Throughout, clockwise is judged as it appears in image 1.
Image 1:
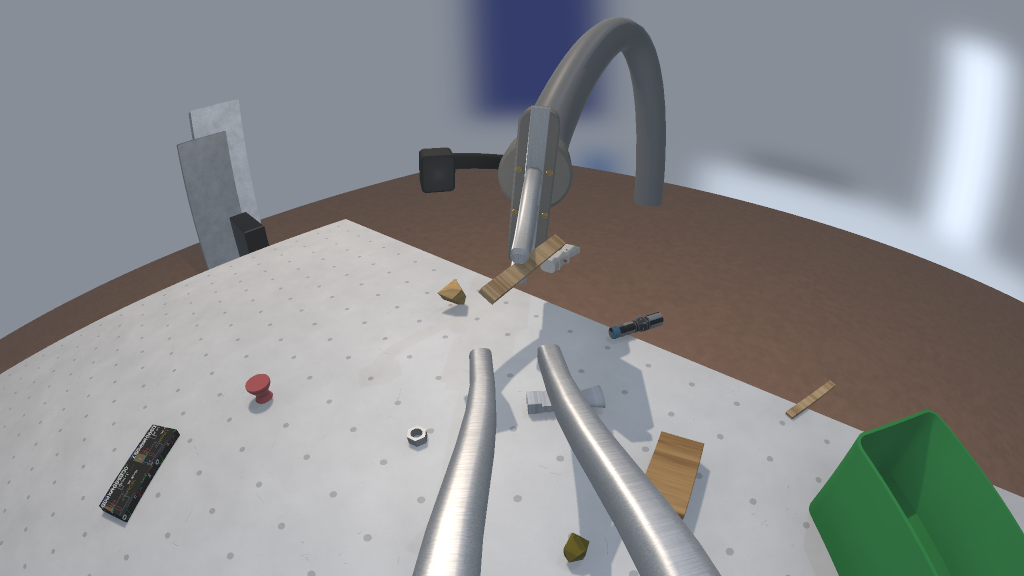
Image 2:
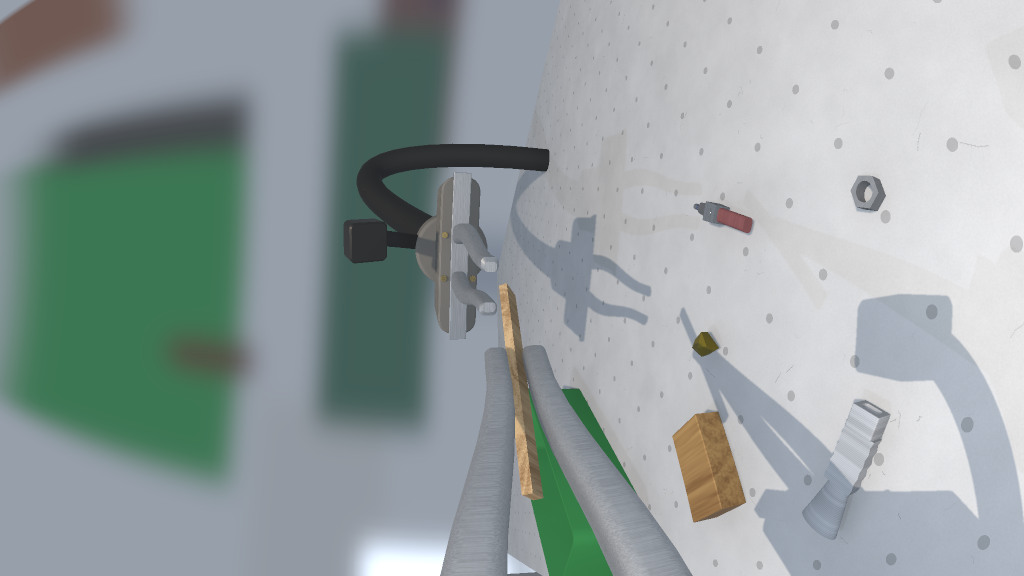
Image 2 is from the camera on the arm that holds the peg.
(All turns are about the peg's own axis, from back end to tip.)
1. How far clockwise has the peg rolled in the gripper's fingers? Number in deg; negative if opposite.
+26
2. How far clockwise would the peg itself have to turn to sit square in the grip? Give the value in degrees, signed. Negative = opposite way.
-26
